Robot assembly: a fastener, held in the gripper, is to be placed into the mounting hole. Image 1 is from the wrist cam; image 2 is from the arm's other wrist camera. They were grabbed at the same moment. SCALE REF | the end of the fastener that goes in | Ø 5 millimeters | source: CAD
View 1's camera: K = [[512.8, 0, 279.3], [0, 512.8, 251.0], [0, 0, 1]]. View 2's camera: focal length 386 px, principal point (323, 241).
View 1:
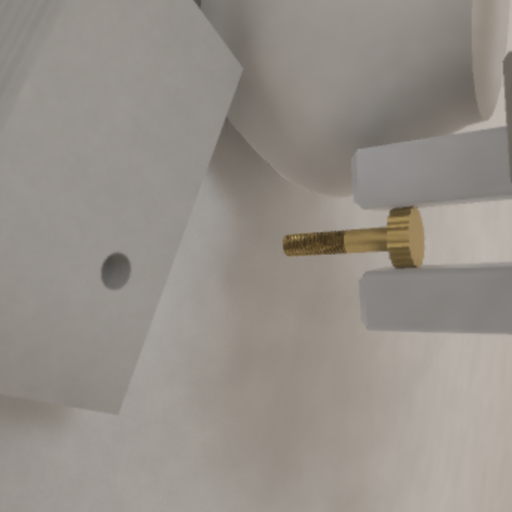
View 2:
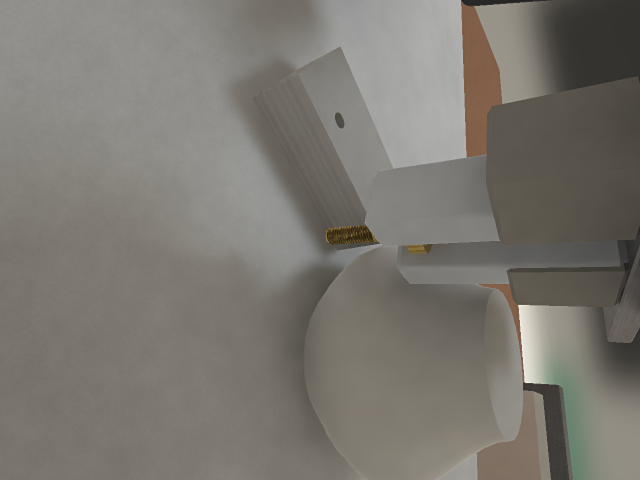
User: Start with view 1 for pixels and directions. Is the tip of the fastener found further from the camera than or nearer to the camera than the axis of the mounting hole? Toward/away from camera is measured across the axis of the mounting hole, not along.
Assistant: Further
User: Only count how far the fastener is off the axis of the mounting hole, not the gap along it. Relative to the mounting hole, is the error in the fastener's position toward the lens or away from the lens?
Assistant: Away from the lens
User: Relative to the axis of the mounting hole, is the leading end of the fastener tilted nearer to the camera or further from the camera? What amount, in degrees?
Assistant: 0°
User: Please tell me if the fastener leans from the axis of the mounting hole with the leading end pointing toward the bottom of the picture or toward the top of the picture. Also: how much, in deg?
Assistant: 9° down
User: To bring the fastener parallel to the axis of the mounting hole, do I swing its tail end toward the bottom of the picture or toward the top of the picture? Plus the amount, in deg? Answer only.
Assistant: 9° down
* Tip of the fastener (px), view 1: (287, 245)
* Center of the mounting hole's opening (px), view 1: (116, 271)
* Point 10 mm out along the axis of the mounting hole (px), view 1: (167, 280)
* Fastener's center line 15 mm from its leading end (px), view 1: (352, 241)
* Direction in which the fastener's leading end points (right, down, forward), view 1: [-0.87, 0.05, 0.49]
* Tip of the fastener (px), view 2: (329, 236)
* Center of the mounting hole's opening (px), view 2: (339, 120)
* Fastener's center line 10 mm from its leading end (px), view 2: (361, 234)
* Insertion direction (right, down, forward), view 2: [-0.80, 0.14, 0.59]
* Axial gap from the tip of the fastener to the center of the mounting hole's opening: 3.1 mm
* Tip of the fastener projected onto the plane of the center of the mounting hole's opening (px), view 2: (320, 237)
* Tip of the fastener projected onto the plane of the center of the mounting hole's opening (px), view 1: (275, 244)
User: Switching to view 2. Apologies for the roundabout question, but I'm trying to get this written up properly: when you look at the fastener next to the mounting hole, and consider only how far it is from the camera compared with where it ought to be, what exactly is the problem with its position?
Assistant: It's too close to the camera
